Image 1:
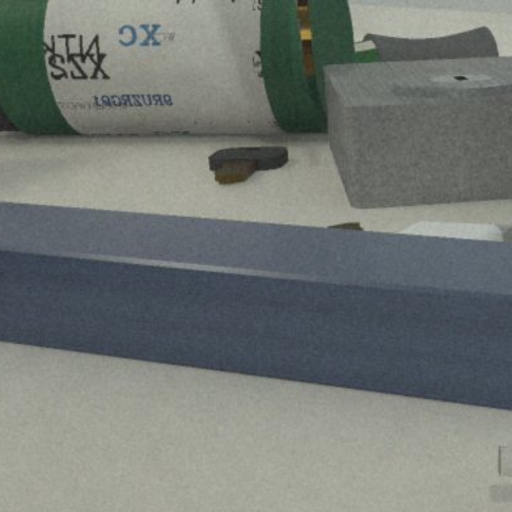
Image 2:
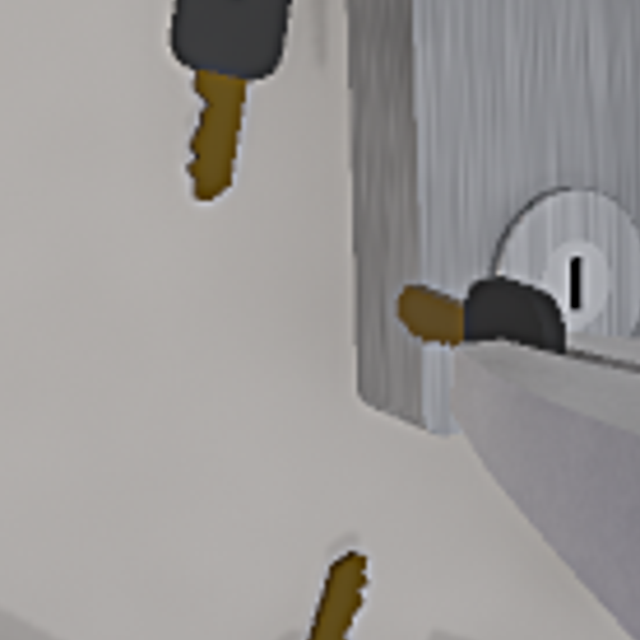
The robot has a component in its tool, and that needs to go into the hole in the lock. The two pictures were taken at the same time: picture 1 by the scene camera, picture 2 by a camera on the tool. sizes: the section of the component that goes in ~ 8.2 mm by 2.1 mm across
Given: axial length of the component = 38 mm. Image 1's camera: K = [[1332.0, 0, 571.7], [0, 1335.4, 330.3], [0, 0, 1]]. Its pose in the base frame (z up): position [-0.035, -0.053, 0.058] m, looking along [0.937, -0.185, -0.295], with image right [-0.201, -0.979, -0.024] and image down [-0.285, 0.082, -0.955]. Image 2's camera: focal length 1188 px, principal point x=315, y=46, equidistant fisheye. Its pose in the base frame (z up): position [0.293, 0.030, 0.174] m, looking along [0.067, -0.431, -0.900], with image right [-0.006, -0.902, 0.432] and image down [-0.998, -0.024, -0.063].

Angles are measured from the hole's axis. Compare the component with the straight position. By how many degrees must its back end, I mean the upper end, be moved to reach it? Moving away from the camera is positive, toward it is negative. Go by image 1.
+5°
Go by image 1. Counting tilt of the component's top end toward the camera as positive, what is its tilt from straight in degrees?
5°
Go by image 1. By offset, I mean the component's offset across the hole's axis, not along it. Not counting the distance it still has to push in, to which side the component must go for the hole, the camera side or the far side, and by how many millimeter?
To the far side, 3 mm.
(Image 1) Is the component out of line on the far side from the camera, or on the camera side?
On the camera side, 3 mm.
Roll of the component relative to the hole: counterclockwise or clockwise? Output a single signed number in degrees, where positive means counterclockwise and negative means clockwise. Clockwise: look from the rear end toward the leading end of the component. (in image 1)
2
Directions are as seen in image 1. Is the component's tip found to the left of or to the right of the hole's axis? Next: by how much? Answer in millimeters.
33 mm left
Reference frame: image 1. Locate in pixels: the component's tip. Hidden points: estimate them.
x=309, y=74
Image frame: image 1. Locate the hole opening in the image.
x=460, y=78
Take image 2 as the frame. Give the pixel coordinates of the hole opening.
x=575, y=284
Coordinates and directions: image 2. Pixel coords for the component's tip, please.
x=402, y=308
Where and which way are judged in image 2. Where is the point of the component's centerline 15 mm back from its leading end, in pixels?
x=456, y=331
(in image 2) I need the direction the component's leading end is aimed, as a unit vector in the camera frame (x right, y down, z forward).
[-0.41, -0.02, 0.91]
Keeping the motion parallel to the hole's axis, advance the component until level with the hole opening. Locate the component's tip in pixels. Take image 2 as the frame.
x=394, y=305
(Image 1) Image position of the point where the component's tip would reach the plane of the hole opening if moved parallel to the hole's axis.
x=310, y=85
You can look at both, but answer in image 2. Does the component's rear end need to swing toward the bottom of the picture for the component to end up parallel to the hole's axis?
No
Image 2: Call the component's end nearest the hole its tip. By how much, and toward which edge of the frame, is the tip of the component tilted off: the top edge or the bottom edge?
5° toward the top edge
